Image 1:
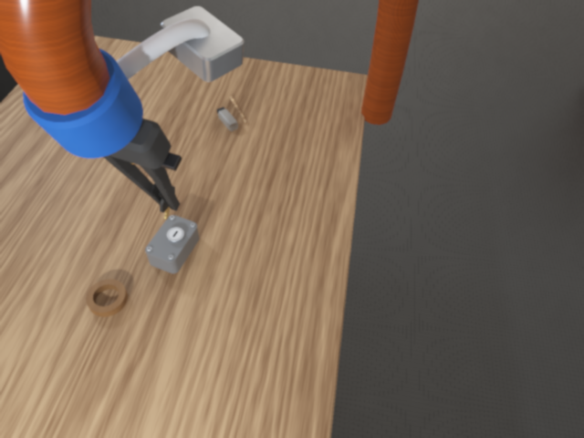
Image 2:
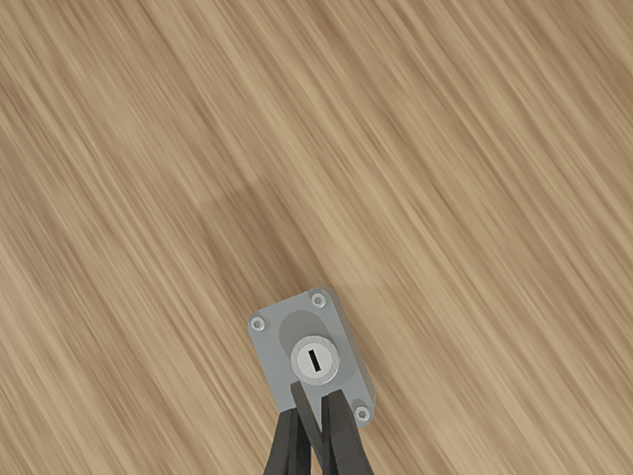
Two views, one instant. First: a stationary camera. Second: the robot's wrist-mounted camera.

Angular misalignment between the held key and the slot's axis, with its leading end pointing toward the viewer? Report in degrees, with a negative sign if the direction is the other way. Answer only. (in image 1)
-8
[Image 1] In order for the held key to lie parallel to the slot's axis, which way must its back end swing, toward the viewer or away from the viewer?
away
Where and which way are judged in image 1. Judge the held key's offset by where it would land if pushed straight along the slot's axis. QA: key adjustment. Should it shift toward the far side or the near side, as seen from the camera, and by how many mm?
Far side, 6.2 mm
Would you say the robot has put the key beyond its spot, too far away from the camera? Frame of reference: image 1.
No
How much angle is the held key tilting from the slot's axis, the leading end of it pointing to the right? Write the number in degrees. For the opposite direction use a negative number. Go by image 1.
-9
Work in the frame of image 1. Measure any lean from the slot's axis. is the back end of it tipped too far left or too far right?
right
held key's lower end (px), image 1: (166, 218)
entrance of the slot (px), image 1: (175, 234)
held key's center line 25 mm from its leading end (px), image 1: (167, 206)
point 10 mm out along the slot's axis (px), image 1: (174, 228)
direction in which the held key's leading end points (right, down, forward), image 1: [-0.25, 0.55, 0.80]
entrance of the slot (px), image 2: (314, 360)
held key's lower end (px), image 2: (307, 404)
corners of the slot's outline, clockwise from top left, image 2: (307, 351), (313, 349), (321, 370), (315, 372)
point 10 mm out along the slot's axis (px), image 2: (311, 365)
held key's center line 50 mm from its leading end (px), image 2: (315, 440)
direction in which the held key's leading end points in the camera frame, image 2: [-0.06, 0.12, 0.99]
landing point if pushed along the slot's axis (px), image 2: (321, 379)
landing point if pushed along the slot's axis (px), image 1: (171, 239)
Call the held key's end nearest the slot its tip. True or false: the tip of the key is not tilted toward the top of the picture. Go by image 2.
True
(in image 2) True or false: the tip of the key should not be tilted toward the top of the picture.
False
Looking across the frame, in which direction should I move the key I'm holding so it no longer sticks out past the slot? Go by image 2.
To the left.
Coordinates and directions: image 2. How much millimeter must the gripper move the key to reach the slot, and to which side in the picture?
3.0 mm to the left
